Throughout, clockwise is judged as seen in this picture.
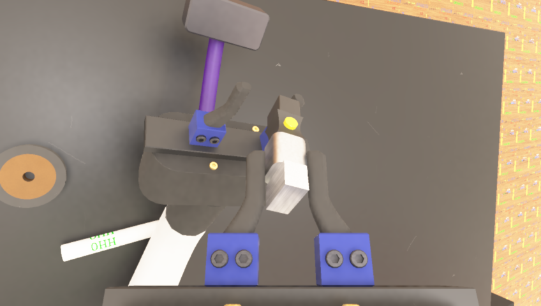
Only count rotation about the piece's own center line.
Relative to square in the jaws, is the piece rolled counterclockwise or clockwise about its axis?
clockwise
